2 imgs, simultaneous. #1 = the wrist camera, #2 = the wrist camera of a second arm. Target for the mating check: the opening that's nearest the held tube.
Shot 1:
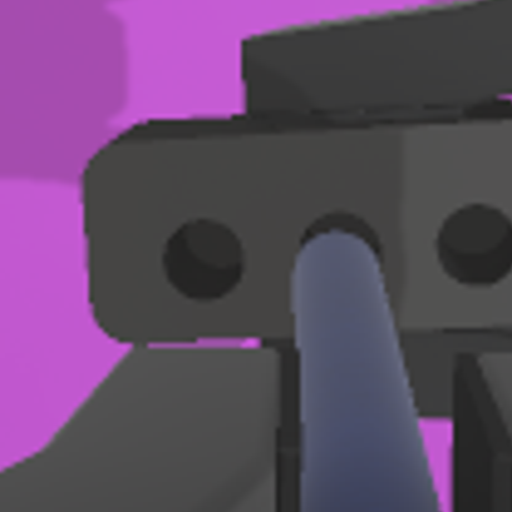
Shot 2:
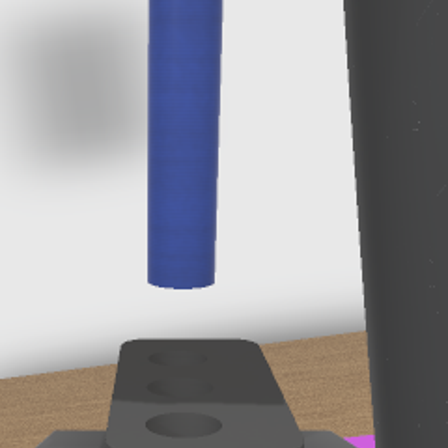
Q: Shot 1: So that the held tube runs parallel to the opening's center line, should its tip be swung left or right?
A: Right

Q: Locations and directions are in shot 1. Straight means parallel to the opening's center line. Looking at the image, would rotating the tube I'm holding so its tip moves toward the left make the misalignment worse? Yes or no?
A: Yes

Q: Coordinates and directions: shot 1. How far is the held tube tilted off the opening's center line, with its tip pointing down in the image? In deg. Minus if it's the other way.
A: +1

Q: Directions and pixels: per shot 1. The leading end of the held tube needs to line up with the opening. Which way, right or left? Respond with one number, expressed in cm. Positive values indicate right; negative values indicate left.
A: -0.01

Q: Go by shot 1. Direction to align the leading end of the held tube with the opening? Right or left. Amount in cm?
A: 0.01 cm left

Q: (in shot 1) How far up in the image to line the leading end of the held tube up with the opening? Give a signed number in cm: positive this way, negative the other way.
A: 0.00
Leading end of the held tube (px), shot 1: (336, 274)
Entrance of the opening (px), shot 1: (340, 253)
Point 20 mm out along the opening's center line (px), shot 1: (332, 290)
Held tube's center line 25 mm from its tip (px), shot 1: (343, 325)
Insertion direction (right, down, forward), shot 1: [0.07, -0.13, 0.99]
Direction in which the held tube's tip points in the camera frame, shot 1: [0.01, -0.12, 0.99]
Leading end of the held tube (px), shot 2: (181, 281)
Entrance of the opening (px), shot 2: (180, 387)
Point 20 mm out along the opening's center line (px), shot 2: (181, 206)
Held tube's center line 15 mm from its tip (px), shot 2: (183, 138)
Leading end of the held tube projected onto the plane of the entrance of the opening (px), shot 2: (180, 387)
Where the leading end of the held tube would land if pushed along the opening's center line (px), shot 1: (341, 253)
